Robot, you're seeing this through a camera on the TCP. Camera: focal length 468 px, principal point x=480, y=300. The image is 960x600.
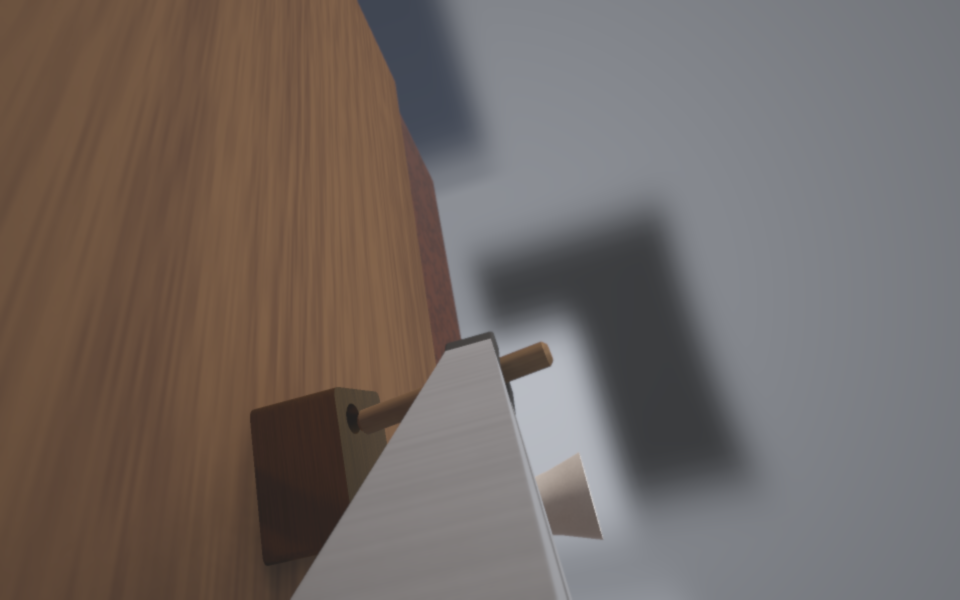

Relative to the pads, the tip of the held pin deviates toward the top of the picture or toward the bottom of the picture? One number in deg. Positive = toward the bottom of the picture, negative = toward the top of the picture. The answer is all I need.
7
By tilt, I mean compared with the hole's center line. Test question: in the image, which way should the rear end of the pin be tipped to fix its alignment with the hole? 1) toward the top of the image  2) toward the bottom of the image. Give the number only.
2
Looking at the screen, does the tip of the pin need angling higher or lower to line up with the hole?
Higher
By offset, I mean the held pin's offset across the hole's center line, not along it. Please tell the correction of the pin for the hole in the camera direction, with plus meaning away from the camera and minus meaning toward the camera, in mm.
+4.7 mm
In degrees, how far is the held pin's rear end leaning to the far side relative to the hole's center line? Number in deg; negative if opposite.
-3
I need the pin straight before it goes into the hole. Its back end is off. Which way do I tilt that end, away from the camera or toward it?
Away from the camera.
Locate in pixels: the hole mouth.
x=353, y=418
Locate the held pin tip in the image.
x=361, y=423
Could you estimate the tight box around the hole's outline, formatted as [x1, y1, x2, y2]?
[346, 403, 360, 434]
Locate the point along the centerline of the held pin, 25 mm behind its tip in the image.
x=430, y=397
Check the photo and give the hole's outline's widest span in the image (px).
31
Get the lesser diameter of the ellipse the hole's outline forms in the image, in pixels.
14
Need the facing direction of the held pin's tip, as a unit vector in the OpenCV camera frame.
[-0.91, 0.37, 0.16]
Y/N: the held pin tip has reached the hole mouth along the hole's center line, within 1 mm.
No
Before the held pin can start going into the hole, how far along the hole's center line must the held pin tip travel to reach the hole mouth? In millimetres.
4.7 mm
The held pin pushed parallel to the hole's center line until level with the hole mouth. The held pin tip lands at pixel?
x=348, y=426
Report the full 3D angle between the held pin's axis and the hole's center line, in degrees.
7
